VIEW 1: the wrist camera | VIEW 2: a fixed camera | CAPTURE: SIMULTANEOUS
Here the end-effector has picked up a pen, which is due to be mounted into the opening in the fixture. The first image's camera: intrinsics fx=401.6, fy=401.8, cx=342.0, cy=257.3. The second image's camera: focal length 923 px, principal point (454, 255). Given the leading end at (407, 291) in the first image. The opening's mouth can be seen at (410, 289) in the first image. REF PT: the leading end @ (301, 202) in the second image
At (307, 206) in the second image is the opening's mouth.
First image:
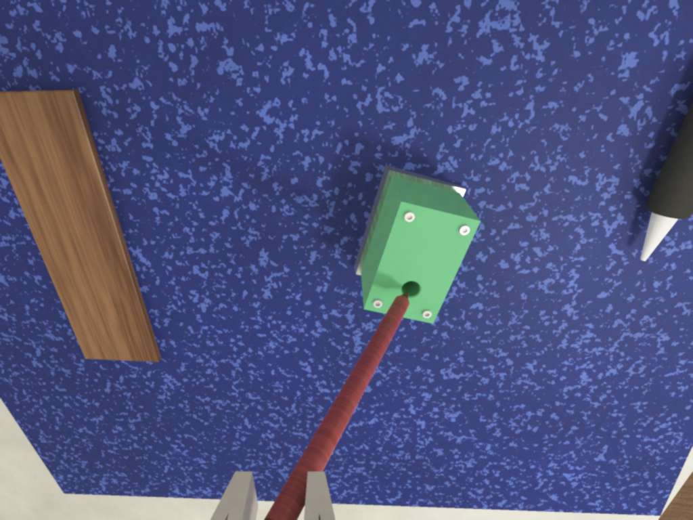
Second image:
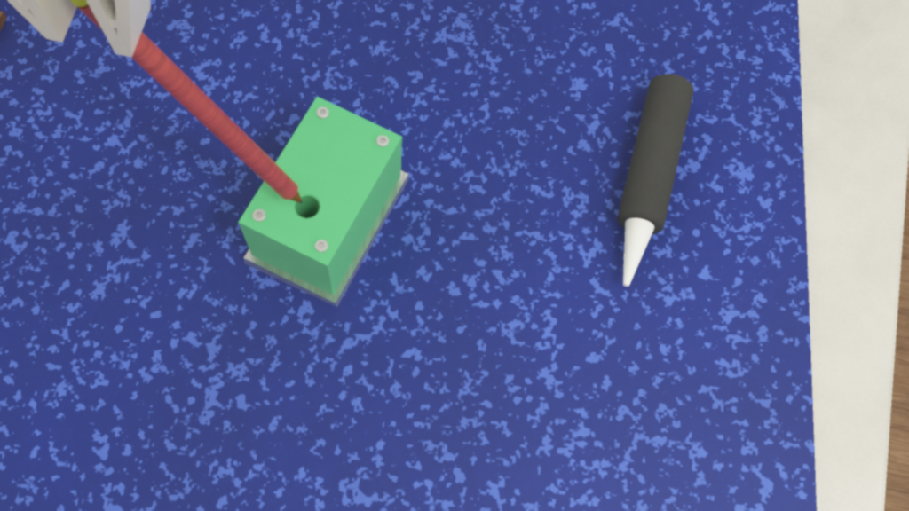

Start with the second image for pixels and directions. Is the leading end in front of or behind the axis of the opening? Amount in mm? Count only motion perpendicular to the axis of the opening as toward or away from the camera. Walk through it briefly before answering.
The second image: leading end at (301, 202), opening at (307, 206)
The first image: leading end at (407, 291), opening at (410, 289)
Let g be the gap along the axis, d the offset away from the second image's camera, and s the offset to the right in the second image
s ≈ -1.6 mm
In the second image it looks 1.7 mm out along the axis: 0.4 g + 0.92 d + 0.01 s = 1.7
In the first image it looks 0.7 mm out along the axis: 0.57 g - 0.81 d - 0.13 s = 0.7
Solving: g = 2.2 mm, d = 0.9 mm
So: Behind, 0.9 mm

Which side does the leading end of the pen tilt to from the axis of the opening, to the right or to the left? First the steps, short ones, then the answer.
Leading end at (301, 202)
50 mm back along its center line: (226, 131)
If it were straight, that would be at (287, 140)
The difference has a component of 58.4 px to the left
At about 3.21 px/mm, that's 58.4 / 3.21 = 18.2 mm
Its back end leans asin(18.2 / 50) = 21° that way, so its leading end points to the right
So: Right

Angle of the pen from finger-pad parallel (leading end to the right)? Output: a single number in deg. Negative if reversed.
24

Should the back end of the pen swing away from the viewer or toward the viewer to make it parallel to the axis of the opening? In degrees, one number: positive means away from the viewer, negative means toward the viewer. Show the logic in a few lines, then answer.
Leading end at (301, 202)
50 mm back along its center line: (226, 131)
If it were straight, that would be at (287, 140)
The difference has a component of 26.9 px away from the viewer
At about 2.83 px/mm, that's 26.9 / 2.83 = 9.5 mm
Its back end leans asin(9.5 / 50) = 11° that way, so its leading end points toward the viewer
So: -11
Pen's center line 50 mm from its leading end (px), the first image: (370, 358)
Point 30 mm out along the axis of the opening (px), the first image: (421, 329)
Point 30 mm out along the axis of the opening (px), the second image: (299, 171)
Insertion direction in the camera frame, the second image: [-0.07, 0.34, 0.94]
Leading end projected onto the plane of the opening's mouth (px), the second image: (302, 204)
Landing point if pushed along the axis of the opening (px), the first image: (407, 289)

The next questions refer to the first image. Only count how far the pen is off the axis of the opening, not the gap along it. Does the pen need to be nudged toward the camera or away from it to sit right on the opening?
Away from it

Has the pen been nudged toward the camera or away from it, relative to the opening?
Toward it
